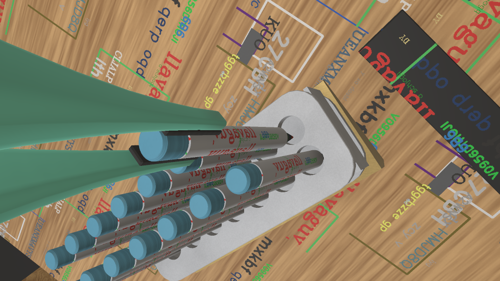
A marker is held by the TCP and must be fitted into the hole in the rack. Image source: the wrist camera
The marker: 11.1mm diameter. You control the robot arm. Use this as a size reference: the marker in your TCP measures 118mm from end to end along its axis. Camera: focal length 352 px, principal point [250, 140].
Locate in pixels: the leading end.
[292, 137]
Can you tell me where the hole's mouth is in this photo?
[290, 130]
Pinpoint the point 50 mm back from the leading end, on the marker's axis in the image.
[254, 138]
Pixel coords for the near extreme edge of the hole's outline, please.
[304, 129]
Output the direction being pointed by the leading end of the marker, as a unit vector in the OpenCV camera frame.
[0.45, -0.02, 0.89]
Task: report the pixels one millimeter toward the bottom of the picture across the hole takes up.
1.7
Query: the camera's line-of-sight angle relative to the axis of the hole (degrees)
22°
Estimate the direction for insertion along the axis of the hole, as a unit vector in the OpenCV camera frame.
[0.47, -0.04, 0.88]
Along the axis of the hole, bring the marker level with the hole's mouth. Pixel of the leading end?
[296, 136]
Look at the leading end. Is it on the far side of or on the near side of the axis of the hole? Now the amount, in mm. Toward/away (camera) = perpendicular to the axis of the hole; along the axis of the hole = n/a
near side, 3 mm
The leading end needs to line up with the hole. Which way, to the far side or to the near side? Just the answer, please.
far side
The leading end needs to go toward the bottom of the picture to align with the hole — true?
no
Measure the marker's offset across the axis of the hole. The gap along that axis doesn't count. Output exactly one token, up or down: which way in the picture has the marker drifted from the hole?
down
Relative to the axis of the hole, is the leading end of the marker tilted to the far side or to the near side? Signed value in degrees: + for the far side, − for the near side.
1
